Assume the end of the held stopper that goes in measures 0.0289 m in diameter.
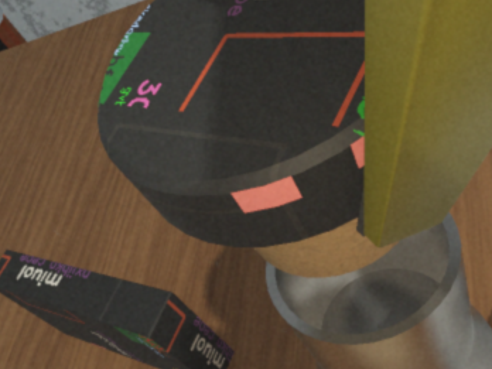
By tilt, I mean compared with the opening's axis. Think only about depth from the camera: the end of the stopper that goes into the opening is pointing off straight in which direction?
Away from the camera

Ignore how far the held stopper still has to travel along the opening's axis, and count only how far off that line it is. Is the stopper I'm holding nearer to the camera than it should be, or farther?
It's farther than it should be.

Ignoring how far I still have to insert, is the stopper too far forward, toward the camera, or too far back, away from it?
It's too far back.

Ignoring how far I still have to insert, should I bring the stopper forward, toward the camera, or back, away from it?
I should bring it forward.
